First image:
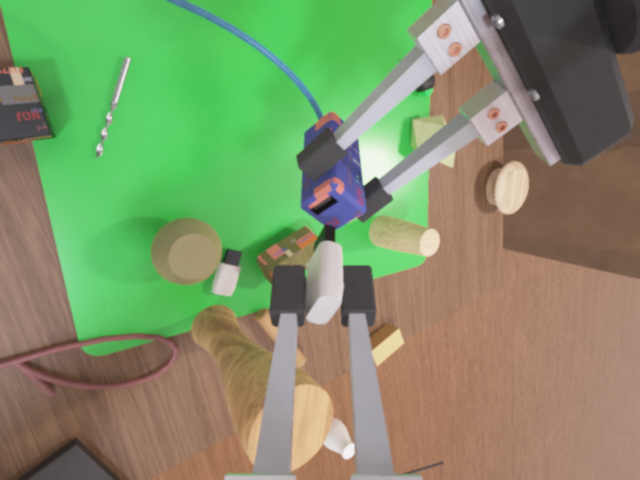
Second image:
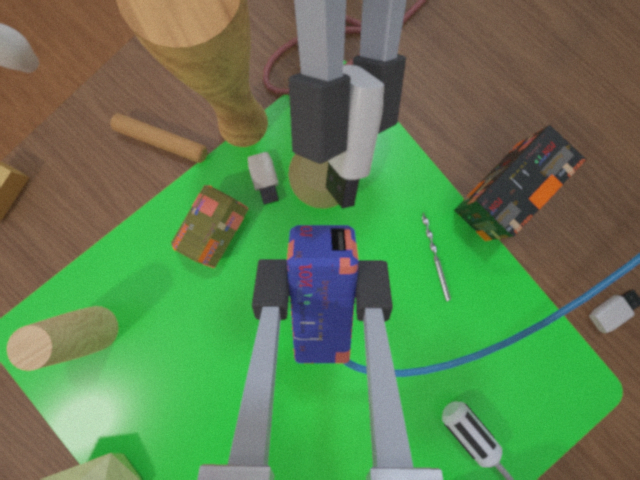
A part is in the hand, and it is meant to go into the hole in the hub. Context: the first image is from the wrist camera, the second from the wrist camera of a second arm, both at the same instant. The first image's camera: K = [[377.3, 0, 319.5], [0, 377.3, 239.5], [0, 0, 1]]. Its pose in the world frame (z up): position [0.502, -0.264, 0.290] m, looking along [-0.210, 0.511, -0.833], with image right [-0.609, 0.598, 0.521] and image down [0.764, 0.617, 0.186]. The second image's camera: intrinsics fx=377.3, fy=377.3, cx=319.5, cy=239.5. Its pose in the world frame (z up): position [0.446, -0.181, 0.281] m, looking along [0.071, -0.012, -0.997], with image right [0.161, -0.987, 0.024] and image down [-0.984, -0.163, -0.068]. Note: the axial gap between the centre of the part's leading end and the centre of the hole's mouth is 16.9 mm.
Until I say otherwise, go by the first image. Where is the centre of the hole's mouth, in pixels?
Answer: (324, 205)
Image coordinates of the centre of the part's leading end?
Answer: (324, 235)
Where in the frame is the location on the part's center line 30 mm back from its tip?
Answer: (323, 294)
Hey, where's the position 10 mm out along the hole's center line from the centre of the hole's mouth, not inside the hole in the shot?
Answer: (324, 222)
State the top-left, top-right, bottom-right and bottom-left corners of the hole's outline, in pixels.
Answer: (309, 209), (331, 195), (338, 201), (317, 215)
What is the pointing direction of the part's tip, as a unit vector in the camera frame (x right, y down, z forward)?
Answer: [0.02, -0.69, 0.73]
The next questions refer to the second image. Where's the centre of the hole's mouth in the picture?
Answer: (338, 239)
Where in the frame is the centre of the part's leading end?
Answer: (339, 196)
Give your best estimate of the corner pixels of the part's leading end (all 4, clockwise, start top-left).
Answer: (324, 187), (337, 185), (355, 206), (341, 209)
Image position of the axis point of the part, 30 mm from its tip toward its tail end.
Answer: (353, 102)
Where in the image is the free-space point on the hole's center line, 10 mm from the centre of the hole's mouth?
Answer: (339, 214)
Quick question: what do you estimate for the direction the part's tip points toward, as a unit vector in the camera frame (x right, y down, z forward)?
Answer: [-0.09, 0.73, 0.67]
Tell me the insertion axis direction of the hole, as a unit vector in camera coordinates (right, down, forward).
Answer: [0.00, 0.78, 0.63]
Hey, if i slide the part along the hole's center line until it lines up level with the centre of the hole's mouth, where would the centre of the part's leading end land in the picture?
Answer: (337, 239)
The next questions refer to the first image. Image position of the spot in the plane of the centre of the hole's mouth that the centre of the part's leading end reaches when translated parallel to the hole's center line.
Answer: (324, 205)
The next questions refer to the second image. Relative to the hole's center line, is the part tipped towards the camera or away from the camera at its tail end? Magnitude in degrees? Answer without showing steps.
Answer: towards, 3°
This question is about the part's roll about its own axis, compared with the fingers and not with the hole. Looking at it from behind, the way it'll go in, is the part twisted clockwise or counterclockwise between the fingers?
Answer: clockwise
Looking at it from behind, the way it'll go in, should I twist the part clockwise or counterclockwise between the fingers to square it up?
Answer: counterclockwise
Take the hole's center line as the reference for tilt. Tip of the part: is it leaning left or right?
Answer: Left.
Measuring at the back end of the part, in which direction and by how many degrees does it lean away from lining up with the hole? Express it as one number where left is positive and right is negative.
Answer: -5°
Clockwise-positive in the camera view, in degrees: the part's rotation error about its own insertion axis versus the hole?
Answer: -25°
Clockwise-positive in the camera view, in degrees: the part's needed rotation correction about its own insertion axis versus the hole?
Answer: 25°
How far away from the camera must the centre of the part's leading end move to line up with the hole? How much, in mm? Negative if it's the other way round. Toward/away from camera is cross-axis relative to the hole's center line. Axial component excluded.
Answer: 0.0
